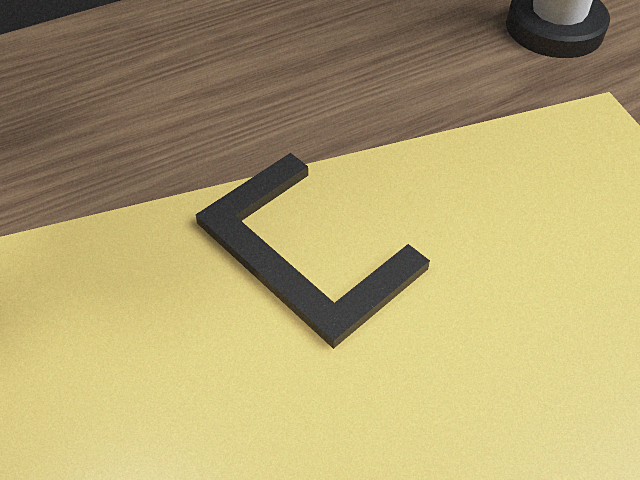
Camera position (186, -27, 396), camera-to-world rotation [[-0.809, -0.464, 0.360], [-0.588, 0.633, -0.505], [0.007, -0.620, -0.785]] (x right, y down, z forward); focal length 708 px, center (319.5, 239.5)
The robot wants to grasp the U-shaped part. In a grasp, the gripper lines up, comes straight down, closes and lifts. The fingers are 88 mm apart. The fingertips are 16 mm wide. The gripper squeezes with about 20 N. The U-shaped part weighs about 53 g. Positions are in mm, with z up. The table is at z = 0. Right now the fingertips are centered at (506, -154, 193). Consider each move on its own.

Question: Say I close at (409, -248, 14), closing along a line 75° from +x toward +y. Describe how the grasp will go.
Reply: The fingers miss it, and close on air.

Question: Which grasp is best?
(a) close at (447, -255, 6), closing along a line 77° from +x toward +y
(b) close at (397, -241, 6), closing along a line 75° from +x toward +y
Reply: (b)

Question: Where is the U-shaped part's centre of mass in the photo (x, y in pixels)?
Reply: (296, 251)

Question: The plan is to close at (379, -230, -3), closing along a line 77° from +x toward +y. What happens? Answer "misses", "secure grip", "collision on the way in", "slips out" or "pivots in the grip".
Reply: collision on the way in

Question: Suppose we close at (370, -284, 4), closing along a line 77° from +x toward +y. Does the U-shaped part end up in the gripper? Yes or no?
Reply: No

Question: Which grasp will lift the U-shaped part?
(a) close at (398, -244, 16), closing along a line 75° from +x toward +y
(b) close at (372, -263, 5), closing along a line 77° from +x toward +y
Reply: (b)
